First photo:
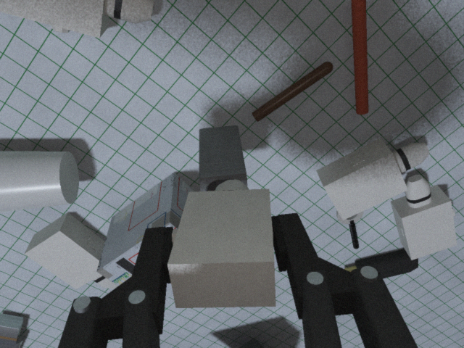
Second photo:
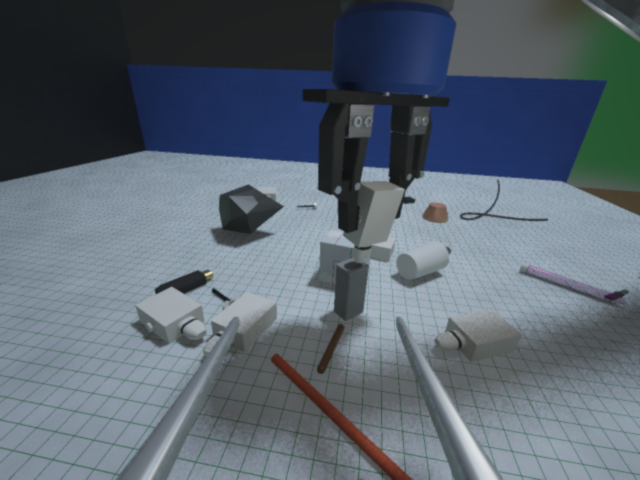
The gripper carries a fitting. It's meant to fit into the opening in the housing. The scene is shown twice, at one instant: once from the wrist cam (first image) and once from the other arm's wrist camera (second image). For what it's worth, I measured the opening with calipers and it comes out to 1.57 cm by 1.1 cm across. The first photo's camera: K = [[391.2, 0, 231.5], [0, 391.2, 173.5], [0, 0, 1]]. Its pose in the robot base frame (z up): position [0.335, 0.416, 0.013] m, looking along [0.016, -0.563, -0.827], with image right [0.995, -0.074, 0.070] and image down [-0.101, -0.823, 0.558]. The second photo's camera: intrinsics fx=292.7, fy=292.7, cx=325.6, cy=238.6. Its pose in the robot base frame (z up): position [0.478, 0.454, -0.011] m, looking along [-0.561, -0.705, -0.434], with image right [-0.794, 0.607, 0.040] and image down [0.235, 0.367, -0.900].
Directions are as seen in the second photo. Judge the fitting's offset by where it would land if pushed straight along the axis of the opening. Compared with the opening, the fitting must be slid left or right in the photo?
Left
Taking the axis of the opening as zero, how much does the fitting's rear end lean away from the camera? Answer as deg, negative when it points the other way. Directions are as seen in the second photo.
-1
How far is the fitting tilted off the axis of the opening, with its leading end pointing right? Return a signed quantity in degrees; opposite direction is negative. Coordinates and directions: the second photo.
-10
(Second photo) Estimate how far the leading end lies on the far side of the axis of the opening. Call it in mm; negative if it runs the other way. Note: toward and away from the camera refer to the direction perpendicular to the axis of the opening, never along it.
-9.5
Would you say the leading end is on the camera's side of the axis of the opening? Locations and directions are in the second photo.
Yes
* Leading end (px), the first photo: [232, 185]
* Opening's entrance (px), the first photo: [224, 190]
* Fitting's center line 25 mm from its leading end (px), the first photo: [229, 218]
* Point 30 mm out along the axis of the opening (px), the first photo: [228, 236]
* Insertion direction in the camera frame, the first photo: [-0.07, -0.56, 0.83]
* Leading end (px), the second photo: [358, 260]
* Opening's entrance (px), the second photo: [352, 264]
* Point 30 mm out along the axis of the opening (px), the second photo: [356, 230]
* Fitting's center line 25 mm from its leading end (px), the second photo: [367, 231]
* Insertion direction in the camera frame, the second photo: [-0.04, 0.90, 0.43]
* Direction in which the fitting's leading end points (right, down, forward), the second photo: [-0.20, 0.87, 0.45]
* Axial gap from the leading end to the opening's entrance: 9.7 mm
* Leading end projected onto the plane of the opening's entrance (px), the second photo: [357, 271]
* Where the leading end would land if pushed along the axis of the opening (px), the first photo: [231, 172]
